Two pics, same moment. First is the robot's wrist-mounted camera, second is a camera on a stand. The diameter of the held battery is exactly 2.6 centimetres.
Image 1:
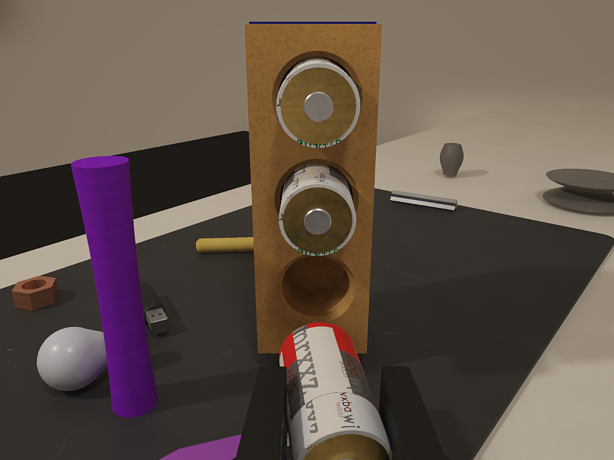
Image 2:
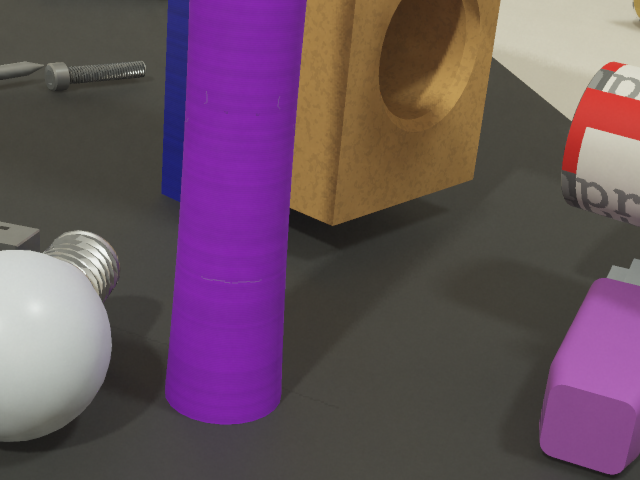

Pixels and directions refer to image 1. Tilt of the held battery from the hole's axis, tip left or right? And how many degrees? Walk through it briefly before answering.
Tip at (316, 354)
30 mm back along its center line: (331, 415)
If it were straight, that would be at (318, 415)
The difference has a component of 13.1 px right
At about 3.49 px/mm, that's 13.1 / 3.49 = 3.8 mm
Its rear end leans asin(3.8 / 30) = 7° that way, so its tip points left
So: Left, 7°
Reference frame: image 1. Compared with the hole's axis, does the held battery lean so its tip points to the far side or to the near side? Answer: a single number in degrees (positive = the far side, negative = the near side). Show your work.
Tip at (316, 354)
30 mm back along its center line: (331, 415)
If it were straight, that would be at (318, 415)
The difference has a component of 1.3 px to the far side
At about 2.82 px/mm, that's 1.3 / 2.82 = 0.5 mm
Its rear end leans asin(0.5 / 30) = 1° that way, so its tip points to the near side
So: -1
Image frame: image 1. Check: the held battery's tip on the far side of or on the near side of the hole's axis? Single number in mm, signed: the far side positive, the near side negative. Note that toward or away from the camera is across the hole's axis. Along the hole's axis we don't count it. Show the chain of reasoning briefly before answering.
Image 1: tip at (316, 354), hole at (316, 289)
Image 2: tip at (592, 134), hole at (431, 52)
Let g be the gap along the axis, d the offset away from image 1's camera, and s the offset to the right in image 1
s ≈ -0.3 mm
In image 1 it looks 22.4 mm out along the axis: 0.46 g + 0.89 d = 22.4
In image 2 it looks 30.9 mm out along the axis: 0.82 g + 0.16 d + 0.54 s = 30.9
Solving: g = 36.7 mm, d = 6.2 mm
So: 6.2
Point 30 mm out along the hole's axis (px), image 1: (317, 328)
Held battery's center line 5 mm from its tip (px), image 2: (619, 141)
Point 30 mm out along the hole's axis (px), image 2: (567, 89)
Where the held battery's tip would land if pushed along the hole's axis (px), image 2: (427, 85)
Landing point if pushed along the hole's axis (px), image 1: (315, 303)
